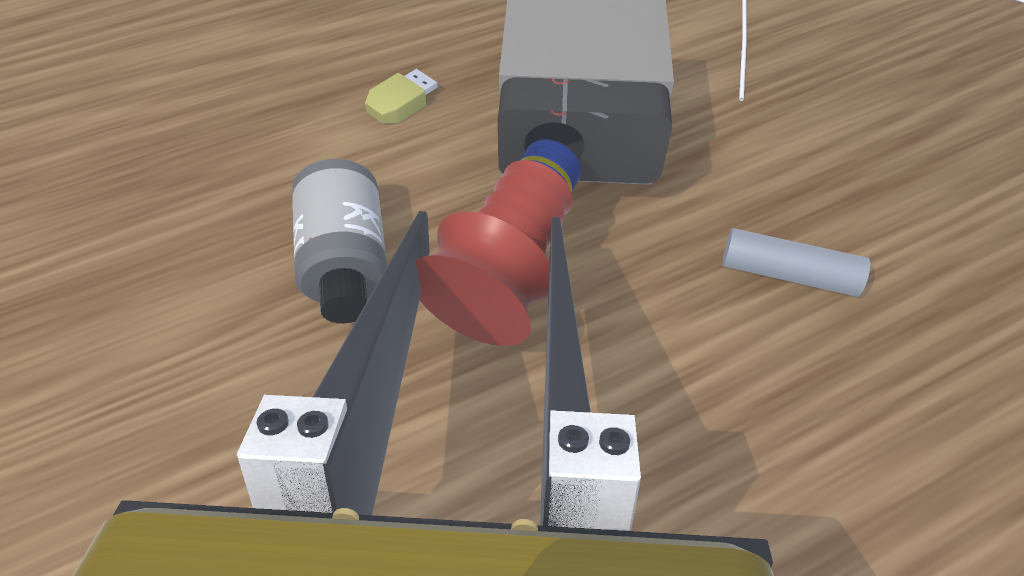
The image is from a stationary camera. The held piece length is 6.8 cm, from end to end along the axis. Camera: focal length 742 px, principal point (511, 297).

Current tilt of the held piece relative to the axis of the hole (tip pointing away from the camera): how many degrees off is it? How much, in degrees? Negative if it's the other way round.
-0.3
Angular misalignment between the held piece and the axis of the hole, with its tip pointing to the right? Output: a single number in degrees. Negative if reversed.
21.7
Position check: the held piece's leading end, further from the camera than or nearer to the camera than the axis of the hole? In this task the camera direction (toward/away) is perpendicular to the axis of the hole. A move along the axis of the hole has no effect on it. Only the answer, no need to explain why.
further
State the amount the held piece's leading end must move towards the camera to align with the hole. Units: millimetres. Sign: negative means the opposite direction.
3
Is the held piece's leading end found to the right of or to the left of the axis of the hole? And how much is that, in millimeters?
0 mm
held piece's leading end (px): (554, 162)
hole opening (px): (554, 145)
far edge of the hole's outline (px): (553, 167)
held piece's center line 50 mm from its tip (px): (493, 262)
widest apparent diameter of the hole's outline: 61 px
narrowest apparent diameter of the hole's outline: 45 px
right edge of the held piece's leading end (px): (580, 170)
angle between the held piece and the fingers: 28.2°
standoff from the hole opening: 6 mm
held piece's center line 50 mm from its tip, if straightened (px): (550, 272)
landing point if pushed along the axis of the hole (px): (554, 151)
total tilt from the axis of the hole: 21.7°
